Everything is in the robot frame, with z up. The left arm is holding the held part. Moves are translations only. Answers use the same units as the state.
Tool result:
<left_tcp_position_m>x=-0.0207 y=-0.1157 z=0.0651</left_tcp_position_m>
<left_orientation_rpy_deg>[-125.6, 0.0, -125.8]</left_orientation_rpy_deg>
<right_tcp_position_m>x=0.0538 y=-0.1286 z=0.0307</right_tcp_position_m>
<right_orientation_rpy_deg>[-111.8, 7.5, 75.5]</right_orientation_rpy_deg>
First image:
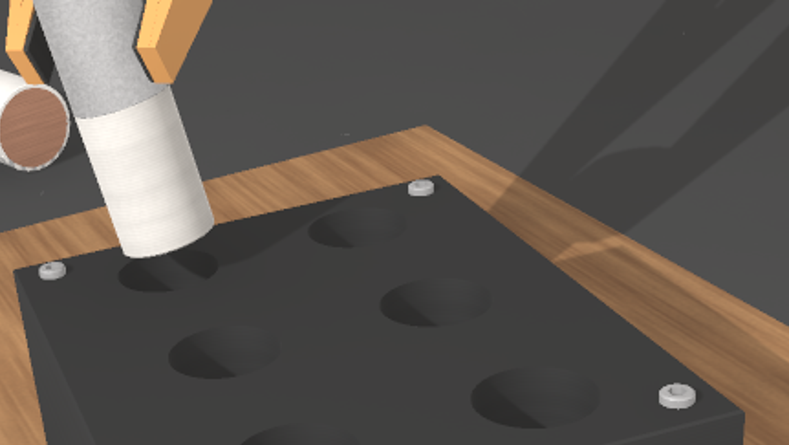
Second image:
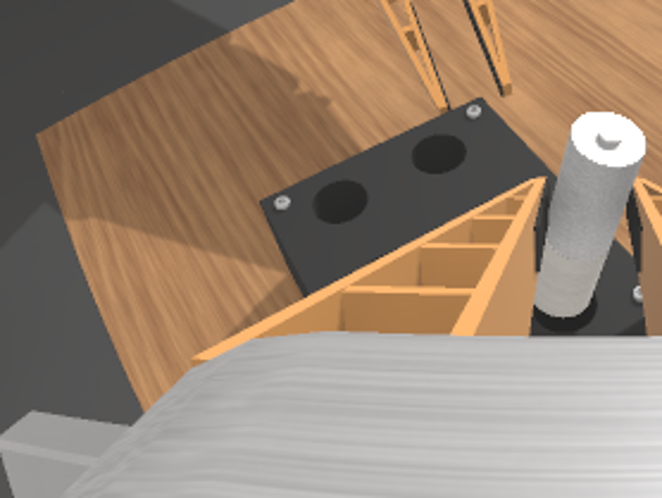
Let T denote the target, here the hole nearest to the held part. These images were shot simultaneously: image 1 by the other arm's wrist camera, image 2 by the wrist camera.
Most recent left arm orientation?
[-125.6, 0.0, -125.8]
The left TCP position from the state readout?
x=-0.0207 y=-0.1157 z=0.0651
